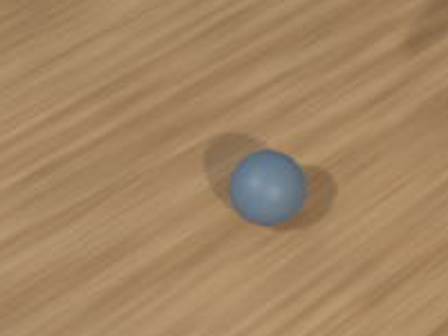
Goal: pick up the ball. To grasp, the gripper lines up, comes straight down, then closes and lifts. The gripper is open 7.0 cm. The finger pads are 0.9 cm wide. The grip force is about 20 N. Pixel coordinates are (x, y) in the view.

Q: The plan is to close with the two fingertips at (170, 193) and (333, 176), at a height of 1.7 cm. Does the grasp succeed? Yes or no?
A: Yes
